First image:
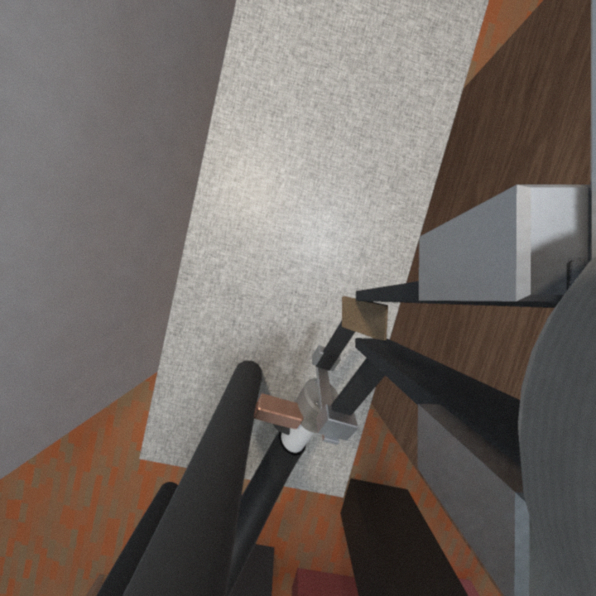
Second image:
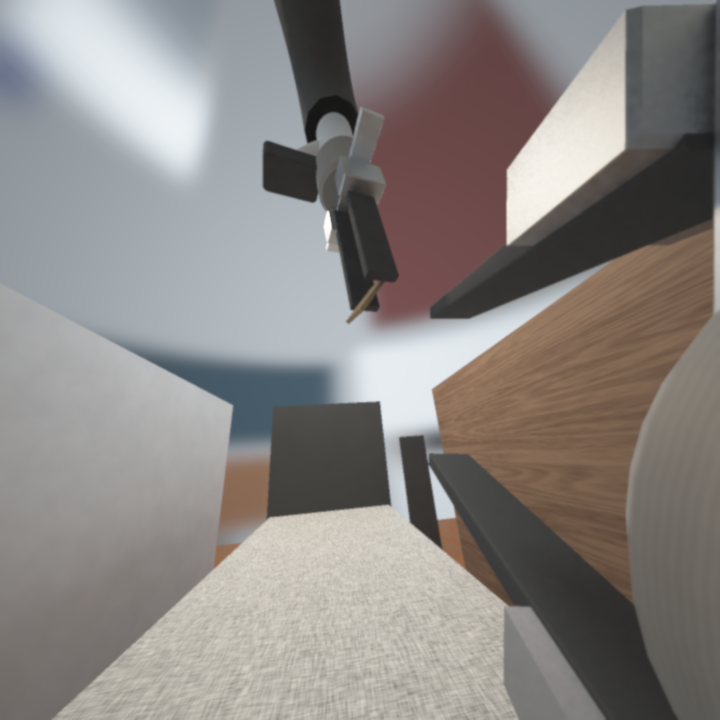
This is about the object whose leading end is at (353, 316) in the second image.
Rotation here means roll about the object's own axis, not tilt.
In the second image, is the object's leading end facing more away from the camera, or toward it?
toward

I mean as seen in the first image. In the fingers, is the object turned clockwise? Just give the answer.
no
